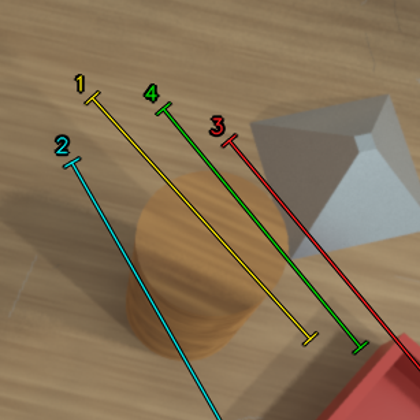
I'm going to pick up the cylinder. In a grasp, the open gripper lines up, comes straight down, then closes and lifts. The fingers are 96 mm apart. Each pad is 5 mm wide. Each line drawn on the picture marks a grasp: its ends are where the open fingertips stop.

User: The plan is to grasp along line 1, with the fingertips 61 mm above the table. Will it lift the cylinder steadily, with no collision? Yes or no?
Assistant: Yes
